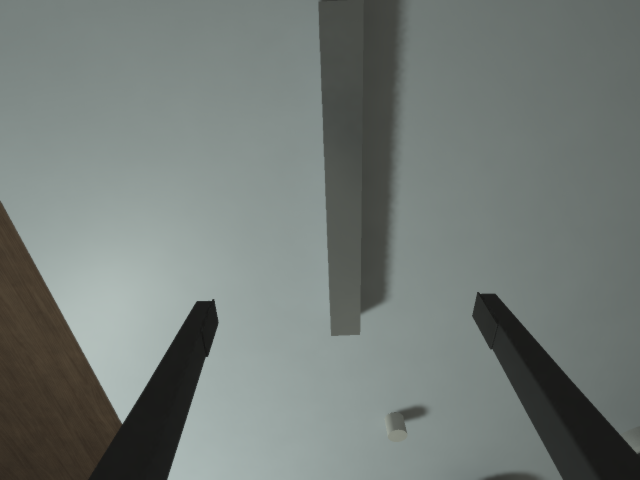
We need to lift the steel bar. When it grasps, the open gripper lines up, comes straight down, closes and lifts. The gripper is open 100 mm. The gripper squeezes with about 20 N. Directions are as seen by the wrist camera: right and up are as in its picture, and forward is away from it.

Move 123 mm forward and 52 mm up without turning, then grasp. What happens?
It's held firmly, and lifts cleanly.

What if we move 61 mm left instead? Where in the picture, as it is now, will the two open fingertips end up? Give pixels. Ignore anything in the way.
(59, 310) and (317, 304)

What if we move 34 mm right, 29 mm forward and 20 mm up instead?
(307, 256) and (524, 251)

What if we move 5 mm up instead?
(216, 297) and (474, 290)
